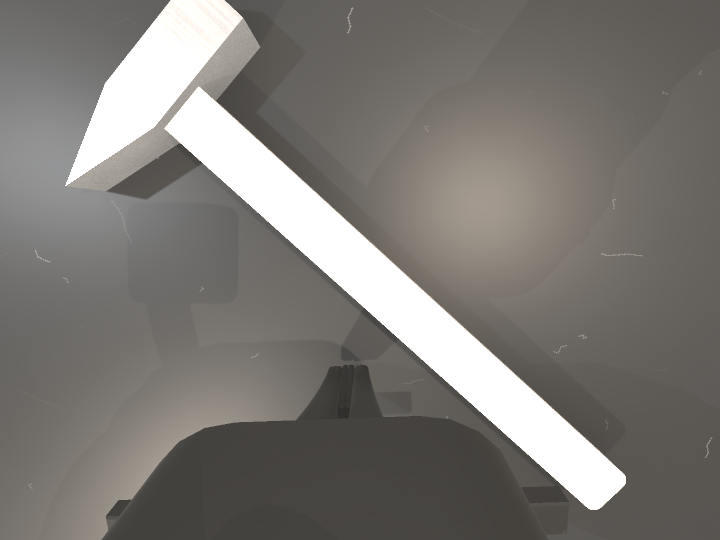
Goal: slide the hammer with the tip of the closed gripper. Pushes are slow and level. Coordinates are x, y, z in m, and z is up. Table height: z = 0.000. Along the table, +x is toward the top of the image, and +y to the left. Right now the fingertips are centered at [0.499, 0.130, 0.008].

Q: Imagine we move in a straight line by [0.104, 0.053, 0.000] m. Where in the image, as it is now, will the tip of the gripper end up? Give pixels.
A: [218, 128]

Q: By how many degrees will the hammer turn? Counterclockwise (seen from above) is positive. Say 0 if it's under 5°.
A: 26

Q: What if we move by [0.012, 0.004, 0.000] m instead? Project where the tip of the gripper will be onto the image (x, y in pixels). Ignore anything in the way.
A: [339, 345]

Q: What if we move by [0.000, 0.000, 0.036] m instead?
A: [344, 411]

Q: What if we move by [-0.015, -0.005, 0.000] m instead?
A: [359, 406]

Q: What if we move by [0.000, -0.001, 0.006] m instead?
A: [350, 377]
